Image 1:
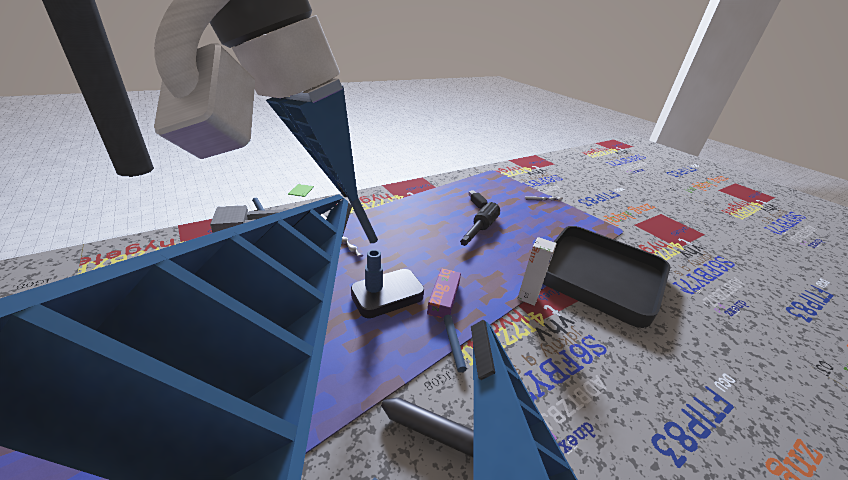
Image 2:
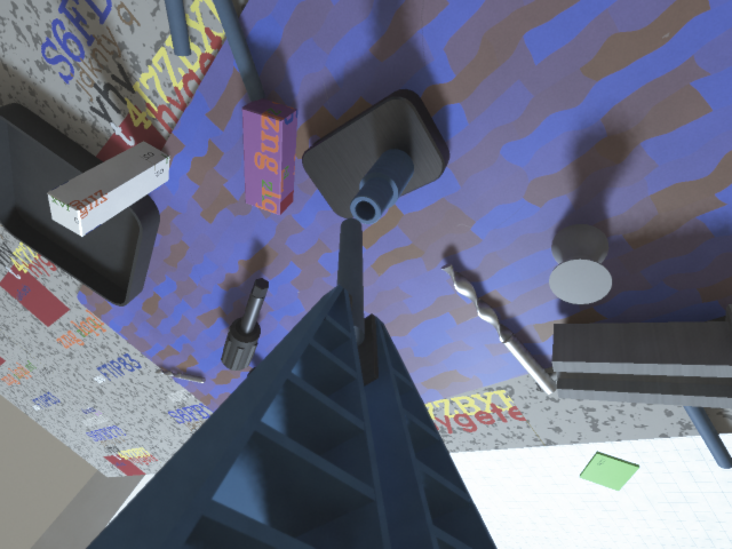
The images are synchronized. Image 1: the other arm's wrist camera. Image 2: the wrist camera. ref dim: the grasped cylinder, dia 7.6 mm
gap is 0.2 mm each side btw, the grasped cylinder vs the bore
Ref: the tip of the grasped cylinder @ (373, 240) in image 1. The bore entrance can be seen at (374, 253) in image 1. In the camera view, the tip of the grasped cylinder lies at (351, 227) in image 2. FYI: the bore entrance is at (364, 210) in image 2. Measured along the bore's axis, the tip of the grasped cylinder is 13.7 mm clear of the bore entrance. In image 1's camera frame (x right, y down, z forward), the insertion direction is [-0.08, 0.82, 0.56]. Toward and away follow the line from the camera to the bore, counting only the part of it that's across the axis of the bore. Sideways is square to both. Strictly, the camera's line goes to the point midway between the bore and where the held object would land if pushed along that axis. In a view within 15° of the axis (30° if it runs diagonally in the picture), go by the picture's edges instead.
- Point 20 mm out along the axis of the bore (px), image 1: (374, 234)
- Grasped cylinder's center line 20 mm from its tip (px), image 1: (364, 222)
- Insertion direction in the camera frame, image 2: [0.36, -0.59, 0.73]
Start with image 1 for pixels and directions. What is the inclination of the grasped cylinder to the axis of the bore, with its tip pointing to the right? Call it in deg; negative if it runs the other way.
22
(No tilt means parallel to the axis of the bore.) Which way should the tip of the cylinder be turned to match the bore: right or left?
Left
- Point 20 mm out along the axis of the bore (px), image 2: (344, 239)
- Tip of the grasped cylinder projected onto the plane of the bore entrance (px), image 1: (373, 253)
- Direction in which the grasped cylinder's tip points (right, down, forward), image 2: [-0.01, -0.57, 0.82]
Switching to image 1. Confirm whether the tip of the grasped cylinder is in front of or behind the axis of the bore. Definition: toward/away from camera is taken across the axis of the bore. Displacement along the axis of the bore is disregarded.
In front
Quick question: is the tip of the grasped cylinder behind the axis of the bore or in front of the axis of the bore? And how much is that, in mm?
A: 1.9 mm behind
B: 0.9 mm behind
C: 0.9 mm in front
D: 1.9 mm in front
C
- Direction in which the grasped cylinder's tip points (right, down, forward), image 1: [0.29, 0.77, 0.56]
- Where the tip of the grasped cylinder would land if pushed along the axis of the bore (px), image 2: (365, 208)
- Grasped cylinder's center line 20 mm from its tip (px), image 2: (350, 259)
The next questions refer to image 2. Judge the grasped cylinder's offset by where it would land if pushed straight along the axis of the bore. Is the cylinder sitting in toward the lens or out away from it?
in
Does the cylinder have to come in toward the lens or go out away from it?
out
